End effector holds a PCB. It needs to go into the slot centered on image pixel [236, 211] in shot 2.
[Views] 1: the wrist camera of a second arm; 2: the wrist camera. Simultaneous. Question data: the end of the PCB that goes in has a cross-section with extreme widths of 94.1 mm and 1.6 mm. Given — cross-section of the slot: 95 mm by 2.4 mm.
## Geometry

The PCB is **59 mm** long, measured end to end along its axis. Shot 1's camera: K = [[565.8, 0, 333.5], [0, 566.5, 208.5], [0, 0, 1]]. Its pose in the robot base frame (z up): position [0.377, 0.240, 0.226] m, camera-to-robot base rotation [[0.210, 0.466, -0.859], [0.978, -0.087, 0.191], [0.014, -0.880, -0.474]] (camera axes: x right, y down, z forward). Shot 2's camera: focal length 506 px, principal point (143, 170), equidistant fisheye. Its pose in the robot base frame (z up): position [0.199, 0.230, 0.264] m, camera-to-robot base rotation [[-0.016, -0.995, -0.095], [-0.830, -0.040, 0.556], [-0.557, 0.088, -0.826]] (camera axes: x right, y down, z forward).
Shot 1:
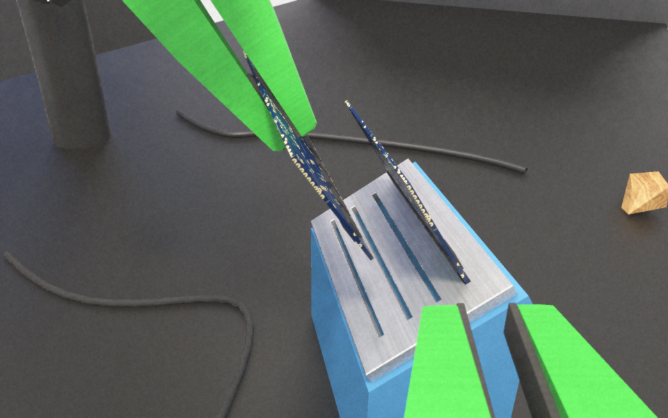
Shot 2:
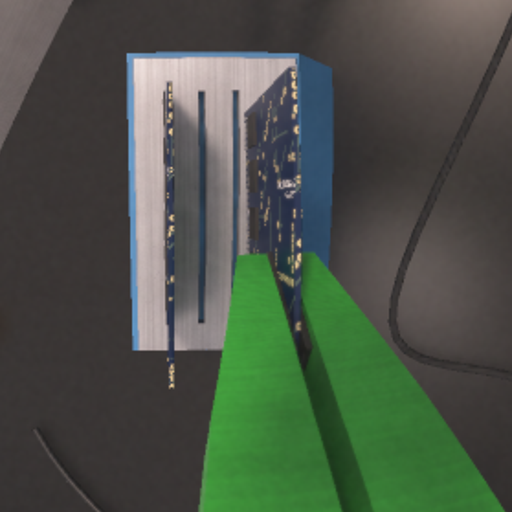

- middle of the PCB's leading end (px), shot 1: (336, 192)
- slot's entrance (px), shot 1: (376, 254)
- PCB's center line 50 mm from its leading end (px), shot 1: (277, 112)
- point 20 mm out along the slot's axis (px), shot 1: (356, 224)
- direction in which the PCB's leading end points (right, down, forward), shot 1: [0.47, 0.61, 0.64]
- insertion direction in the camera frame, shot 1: [0.50, 0.70, 0.50]
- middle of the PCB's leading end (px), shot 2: (249, 254)
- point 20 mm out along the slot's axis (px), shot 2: (244, 221)
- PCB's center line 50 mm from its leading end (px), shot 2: (287, 275)
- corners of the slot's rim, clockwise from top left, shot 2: (232, 95), (238, 95), (236, 319), (230, 320)
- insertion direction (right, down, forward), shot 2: [0.04, -0.10, 0.99]
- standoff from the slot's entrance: 34.8 mm
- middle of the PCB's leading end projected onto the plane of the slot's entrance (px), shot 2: (234, 232)
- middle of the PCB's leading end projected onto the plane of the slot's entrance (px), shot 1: (373, 244)
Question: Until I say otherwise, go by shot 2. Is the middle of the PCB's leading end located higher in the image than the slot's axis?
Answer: no
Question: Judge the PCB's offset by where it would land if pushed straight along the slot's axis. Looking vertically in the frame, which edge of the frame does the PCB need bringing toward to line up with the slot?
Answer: The top edge
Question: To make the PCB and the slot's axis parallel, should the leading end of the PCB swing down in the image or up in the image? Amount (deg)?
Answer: up, 9°
